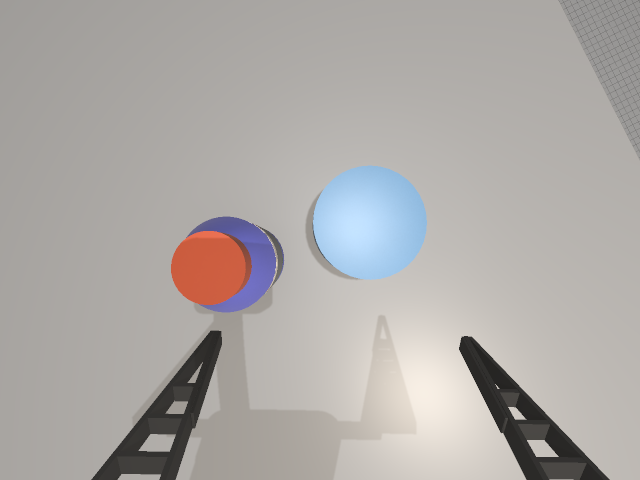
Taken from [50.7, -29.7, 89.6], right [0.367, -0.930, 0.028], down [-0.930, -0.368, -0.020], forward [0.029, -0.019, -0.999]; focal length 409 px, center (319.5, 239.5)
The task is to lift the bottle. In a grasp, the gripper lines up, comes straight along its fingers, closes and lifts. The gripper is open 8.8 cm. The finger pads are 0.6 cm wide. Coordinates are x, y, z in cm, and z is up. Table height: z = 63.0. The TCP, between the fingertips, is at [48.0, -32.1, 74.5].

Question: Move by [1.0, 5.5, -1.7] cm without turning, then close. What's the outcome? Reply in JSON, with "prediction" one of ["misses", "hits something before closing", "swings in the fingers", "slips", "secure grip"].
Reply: {"prediction": "secure grip"}

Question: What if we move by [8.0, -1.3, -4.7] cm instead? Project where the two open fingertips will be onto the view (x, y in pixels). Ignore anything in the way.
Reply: [328, 172] and [506, 178]
